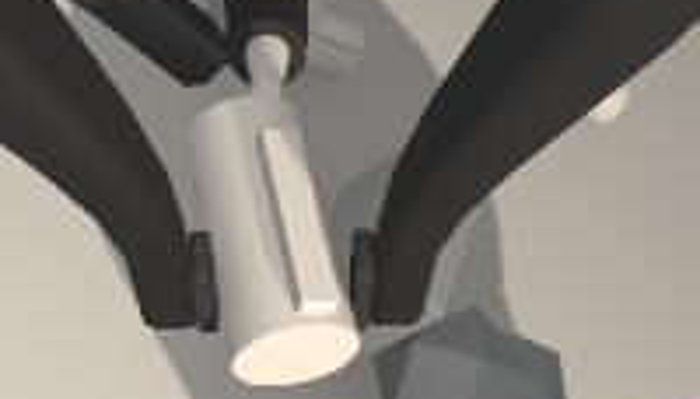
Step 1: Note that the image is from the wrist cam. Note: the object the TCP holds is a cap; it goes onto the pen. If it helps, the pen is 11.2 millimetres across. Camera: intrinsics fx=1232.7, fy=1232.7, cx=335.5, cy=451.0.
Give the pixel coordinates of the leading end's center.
(244, 132)

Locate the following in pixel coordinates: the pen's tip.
(267, 91)

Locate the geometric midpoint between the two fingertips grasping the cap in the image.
(283, 310)

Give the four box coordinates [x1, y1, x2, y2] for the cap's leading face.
[185, 93, 303, 168]

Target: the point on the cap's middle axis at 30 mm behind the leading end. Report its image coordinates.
(295, 353)

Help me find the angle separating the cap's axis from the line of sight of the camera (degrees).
55°

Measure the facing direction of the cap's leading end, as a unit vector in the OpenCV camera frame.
[-0.21, -0.91, 0.35]

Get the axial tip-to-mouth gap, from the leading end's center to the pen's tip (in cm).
0.64 cm

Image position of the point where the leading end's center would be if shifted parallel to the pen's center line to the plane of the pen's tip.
(245, 100)

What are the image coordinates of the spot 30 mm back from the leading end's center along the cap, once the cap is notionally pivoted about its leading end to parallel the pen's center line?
(243, 310)

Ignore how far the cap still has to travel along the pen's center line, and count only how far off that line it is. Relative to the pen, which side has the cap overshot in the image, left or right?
Left

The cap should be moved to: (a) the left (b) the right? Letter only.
b

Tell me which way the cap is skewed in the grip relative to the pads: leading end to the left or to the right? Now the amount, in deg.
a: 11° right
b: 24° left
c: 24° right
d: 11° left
d

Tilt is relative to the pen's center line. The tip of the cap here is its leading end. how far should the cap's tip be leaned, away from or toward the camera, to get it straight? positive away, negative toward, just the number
+17°

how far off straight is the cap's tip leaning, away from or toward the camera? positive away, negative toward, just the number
-17°

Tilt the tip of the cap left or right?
Right

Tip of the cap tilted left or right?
Left

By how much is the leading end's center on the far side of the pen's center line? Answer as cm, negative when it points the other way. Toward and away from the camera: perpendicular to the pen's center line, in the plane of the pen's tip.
+0.13
